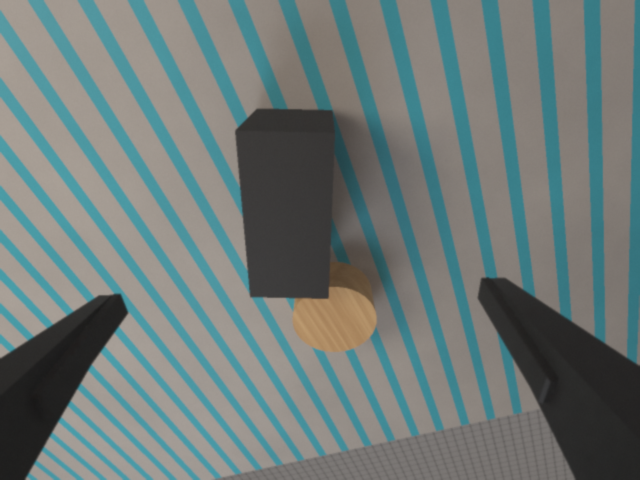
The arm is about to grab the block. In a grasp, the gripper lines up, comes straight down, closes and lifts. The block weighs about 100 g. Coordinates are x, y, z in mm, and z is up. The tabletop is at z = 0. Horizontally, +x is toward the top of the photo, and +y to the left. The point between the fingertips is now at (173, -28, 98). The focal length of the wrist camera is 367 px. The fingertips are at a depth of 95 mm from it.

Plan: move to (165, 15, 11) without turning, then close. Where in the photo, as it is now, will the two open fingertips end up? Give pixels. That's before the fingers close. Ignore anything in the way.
(127, 201) and (317, 191)

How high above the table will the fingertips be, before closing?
11 mm

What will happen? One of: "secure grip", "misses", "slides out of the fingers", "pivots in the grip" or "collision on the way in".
collision on the way in

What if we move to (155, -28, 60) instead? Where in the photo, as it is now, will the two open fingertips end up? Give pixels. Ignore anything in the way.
(185, 276) and (430, 265)

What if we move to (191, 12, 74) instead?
(14, 202) and (320, 185)
